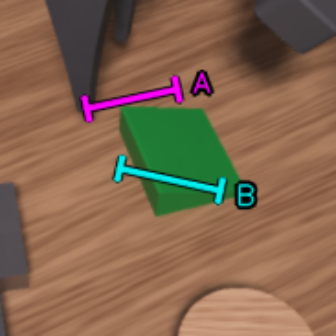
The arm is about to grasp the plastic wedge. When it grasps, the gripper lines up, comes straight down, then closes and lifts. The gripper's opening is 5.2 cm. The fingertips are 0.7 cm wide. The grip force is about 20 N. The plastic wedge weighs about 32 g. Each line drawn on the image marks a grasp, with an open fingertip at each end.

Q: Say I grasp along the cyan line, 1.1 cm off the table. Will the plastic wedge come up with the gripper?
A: No.
